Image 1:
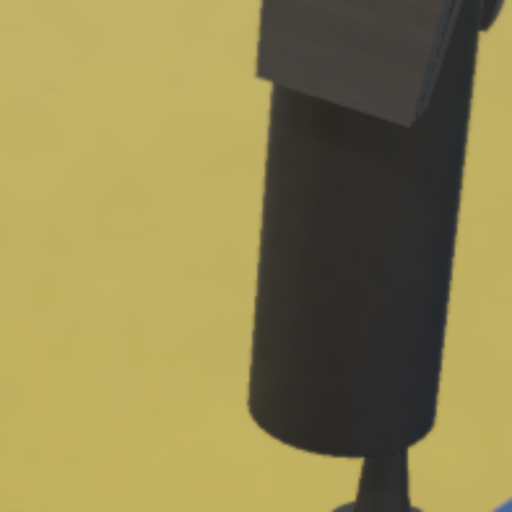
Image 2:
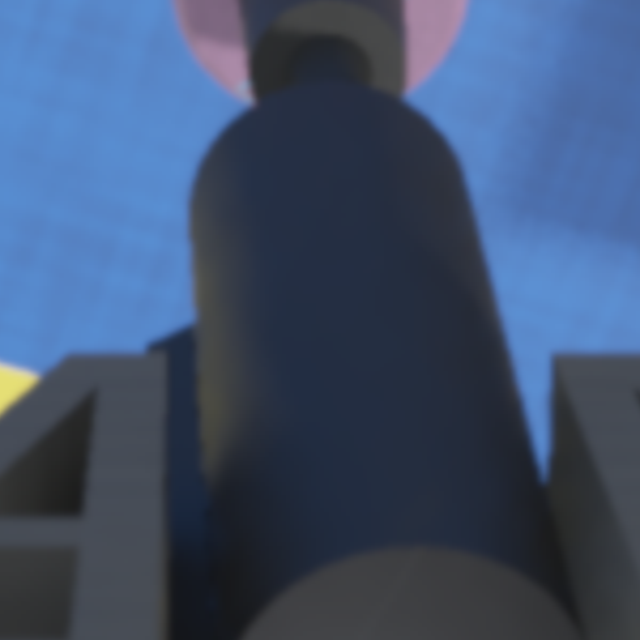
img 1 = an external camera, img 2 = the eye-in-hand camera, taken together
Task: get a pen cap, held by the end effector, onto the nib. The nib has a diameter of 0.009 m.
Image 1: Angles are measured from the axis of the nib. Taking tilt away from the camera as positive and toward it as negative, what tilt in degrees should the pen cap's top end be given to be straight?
+2°

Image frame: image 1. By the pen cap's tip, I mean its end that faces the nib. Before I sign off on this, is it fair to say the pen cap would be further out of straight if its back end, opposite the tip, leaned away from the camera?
No

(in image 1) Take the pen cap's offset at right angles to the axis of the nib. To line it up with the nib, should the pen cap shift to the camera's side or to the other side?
the camera's side

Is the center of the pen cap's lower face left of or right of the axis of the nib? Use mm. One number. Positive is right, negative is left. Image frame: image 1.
-3

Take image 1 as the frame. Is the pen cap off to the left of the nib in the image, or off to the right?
It's off to the left.

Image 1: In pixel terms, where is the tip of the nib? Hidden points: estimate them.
(388, 428)

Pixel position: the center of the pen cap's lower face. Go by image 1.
(341, 412)

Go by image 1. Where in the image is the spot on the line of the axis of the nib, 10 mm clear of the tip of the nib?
(397, 303)

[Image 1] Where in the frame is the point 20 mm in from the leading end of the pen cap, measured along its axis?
(365, 161)

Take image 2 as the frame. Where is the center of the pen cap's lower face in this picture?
(328, 211)

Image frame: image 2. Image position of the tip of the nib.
(334, 139)

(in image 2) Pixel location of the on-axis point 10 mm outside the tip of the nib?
(341, 228)

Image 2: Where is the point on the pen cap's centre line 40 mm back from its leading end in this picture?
(394, 622)

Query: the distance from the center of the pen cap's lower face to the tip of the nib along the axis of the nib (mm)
0 mm

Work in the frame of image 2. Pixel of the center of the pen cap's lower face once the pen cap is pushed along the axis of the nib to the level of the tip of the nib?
(328, 208)

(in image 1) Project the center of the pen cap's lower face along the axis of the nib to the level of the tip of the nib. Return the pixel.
(340, 418)

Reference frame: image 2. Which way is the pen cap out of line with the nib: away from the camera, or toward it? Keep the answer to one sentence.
It is out of line away from the camera.

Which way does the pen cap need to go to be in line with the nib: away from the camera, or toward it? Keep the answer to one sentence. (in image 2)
It needs to go toward the camera.
